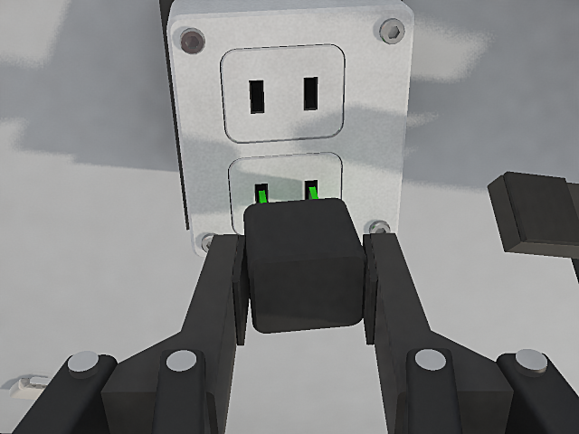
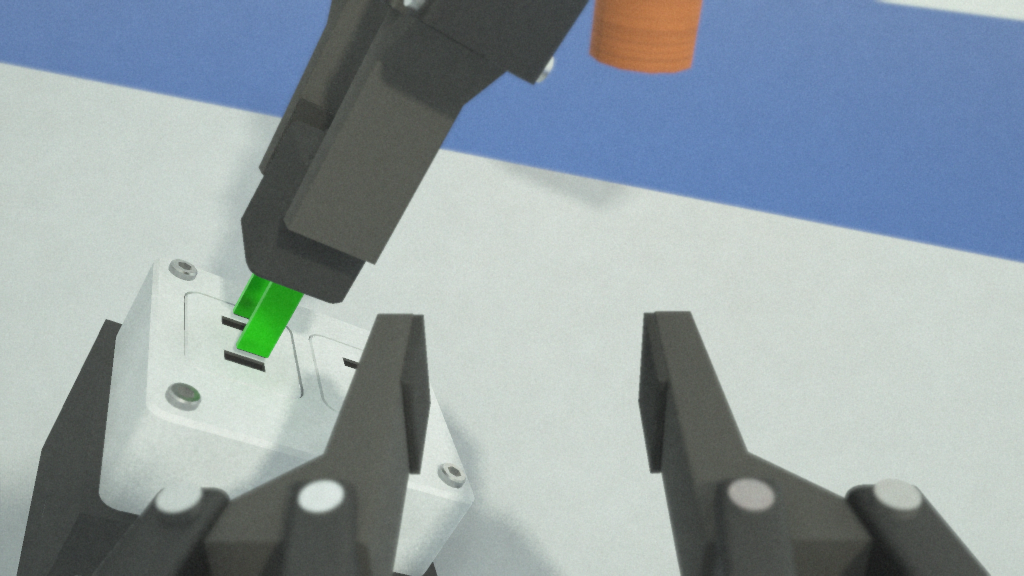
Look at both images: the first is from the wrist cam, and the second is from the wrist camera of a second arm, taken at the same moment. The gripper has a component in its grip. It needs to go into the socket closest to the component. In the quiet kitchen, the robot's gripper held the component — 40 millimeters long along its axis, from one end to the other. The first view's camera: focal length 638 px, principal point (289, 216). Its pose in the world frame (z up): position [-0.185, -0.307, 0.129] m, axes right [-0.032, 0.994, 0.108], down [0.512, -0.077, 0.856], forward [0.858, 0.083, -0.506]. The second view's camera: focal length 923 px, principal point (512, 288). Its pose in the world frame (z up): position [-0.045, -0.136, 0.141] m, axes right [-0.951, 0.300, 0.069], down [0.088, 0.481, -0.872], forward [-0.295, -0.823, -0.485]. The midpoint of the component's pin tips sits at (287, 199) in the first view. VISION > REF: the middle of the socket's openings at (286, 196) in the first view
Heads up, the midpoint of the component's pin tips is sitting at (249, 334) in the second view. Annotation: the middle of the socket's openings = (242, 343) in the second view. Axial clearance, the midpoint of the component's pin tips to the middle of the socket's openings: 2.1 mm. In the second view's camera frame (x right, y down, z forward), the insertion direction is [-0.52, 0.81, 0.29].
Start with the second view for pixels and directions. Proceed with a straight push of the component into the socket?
Yes. It's lined up and straight, so slide it straight in.
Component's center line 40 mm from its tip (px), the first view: (309, 295)
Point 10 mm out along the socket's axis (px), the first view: (290, 215)
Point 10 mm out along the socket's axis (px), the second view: (265, 301)
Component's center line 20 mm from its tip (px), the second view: (295, 250)
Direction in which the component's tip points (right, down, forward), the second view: [-0.52, 0.81, 0.29]
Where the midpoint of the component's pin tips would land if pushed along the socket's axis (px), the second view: (244, 343)
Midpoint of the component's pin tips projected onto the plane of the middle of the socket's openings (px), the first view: (286, 195)

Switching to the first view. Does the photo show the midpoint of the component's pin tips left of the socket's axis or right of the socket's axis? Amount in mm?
0.0 mm
